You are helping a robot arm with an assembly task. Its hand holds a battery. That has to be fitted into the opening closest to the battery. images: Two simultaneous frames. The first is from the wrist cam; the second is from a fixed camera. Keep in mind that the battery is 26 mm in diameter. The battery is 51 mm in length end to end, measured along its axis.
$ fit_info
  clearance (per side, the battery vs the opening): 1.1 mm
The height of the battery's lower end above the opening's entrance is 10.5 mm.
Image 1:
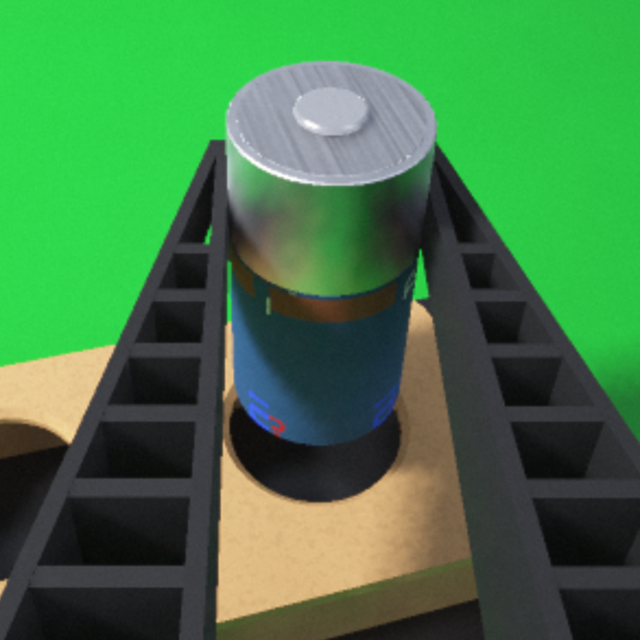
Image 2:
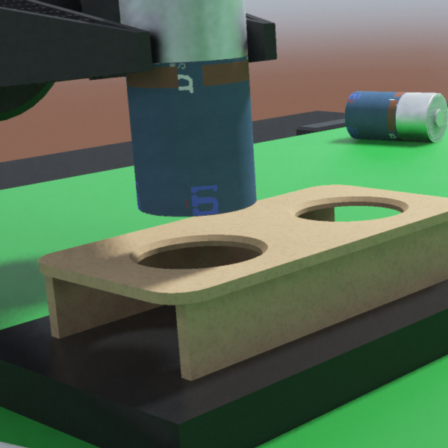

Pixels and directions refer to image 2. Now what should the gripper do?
It's lined up and straight, so push it straight in.
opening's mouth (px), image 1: x=315, y=419
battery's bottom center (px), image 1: x=316, y=375
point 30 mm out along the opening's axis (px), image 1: x=322, y=292
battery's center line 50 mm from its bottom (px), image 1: x=331, y=115
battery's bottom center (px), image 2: x=197, y=205
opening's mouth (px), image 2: x=199, y=250
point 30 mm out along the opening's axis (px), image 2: x=188, y=115
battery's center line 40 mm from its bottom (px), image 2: x=183, y=17
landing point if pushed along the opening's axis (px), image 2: x=201, y=251
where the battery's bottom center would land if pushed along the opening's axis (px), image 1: x=314, y=416
